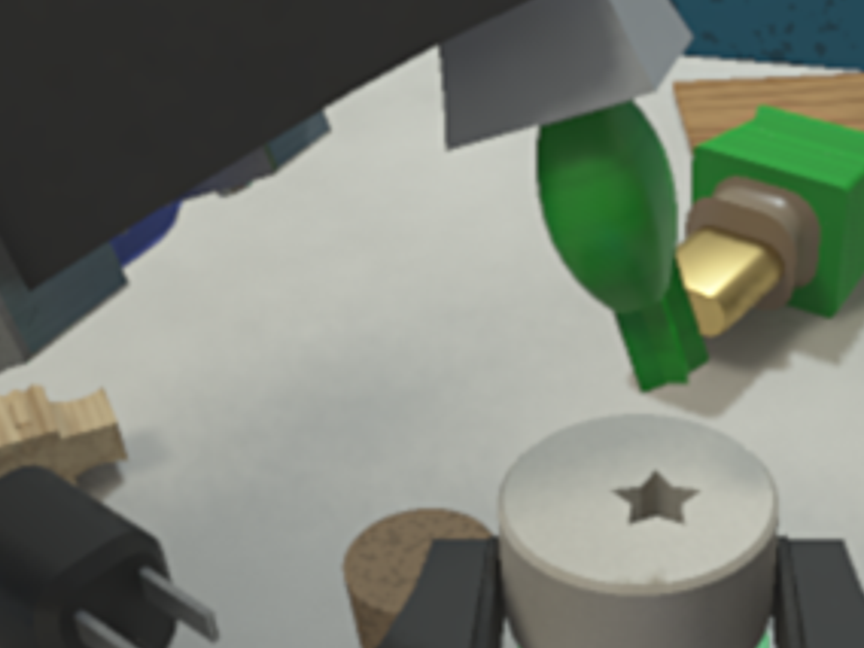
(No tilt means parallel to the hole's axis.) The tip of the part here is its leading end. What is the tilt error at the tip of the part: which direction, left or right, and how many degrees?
Right, 18°
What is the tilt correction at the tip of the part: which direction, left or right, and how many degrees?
Left, 18°
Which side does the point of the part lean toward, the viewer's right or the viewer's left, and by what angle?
The viewer's right, 18°
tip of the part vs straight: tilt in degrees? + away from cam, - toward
-12°
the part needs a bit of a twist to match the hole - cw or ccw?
ccw
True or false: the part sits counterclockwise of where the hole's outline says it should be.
False.
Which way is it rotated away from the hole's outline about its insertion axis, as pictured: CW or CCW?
CW
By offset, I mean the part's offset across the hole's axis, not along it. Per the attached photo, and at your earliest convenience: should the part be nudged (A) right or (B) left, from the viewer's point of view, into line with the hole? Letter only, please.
B
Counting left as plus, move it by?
1.3 mm
